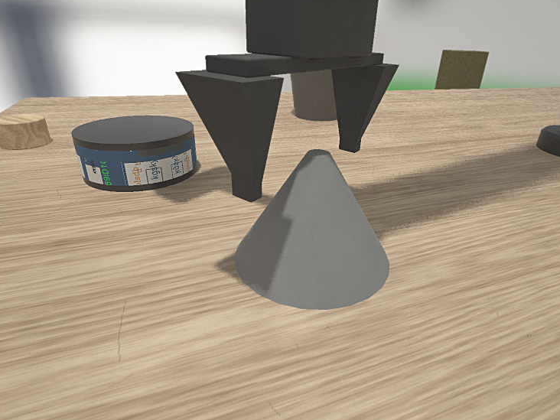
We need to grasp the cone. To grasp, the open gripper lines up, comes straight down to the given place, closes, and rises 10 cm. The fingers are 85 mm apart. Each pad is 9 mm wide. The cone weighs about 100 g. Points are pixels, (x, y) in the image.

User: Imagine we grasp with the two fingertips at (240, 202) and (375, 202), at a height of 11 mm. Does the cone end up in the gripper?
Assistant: No.
